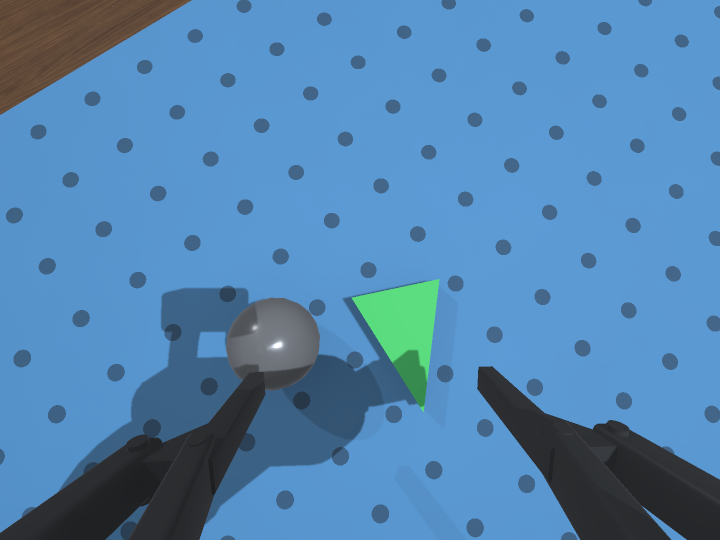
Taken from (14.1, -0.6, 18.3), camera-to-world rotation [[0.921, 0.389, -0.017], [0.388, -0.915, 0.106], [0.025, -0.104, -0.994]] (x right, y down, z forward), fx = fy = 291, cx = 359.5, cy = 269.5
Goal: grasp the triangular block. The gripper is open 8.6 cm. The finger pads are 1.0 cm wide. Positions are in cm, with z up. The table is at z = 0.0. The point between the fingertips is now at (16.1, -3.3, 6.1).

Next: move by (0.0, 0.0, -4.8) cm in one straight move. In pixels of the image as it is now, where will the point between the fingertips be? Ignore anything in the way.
(366, 357)

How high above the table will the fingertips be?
1.4 cm

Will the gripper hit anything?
Yes.

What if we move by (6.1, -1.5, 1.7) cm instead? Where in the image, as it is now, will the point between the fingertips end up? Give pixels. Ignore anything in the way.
(526, 509)

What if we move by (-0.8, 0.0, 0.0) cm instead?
(354, 373)

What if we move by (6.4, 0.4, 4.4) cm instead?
(626, 513)
